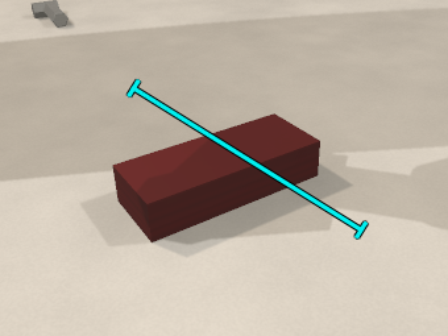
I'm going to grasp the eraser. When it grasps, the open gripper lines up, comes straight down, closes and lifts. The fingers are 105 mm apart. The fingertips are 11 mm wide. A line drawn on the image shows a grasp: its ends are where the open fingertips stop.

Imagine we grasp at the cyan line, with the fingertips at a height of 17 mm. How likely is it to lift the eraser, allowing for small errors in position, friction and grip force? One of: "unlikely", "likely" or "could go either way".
unlikely
